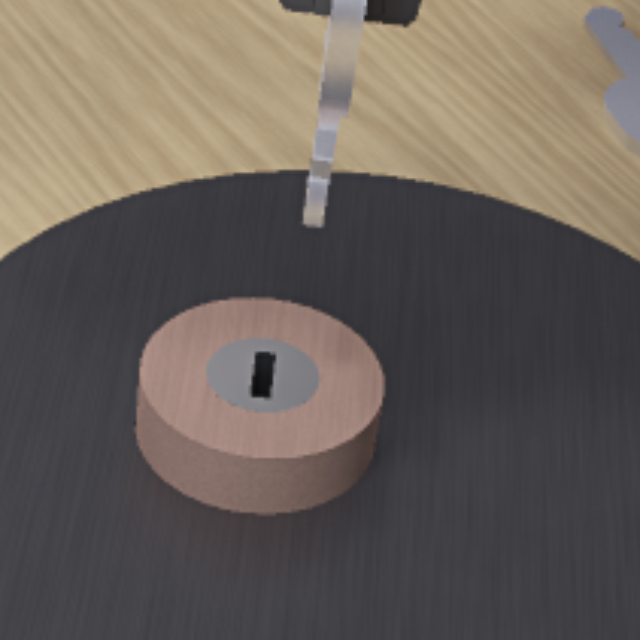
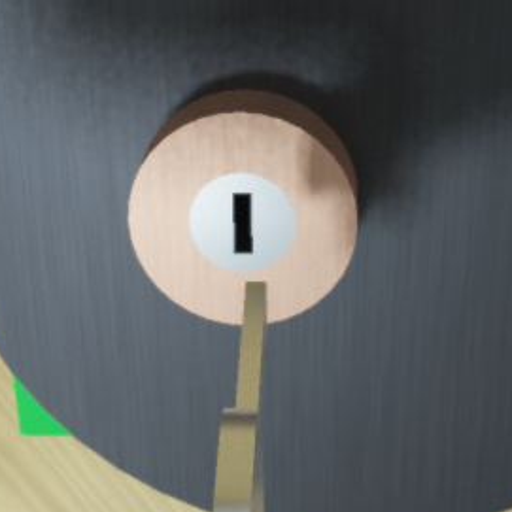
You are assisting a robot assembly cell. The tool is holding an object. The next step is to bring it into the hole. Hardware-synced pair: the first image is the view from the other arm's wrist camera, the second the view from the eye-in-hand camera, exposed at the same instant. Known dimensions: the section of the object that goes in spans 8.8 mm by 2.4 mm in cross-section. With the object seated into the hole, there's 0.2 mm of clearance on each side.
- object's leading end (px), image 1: (312, 218)
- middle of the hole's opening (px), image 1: (263, 374)
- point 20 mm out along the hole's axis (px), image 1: (277, 253)
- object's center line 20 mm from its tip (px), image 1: (330, 109)
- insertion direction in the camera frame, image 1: [-0.15, 0.79, 0.59]
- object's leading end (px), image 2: (257, 293)
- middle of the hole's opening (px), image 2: (242, 223)
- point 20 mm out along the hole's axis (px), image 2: (230, 287)
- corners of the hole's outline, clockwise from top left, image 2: (232, 192), (251, 192), (253, 253), (233, 253)
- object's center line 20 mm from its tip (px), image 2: (249, 410)
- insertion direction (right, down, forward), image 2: [0.05, -0.51, 0.86]
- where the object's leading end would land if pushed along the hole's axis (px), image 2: (269, 212)
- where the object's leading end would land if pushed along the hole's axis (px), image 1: (292, 370)
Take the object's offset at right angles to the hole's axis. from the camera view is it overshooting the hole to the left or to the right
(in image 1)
to the right
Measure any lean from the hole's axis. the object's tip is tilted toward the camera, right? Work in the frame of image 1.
no
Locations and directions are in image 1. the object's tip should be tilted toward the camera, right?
yes
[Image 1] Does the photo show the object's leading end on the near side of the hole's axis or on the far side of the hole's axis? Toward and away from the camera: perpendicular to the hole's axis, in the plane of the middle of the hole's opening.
far side
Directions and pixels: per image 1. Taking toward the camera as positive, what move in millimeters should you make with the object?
1.6 mm
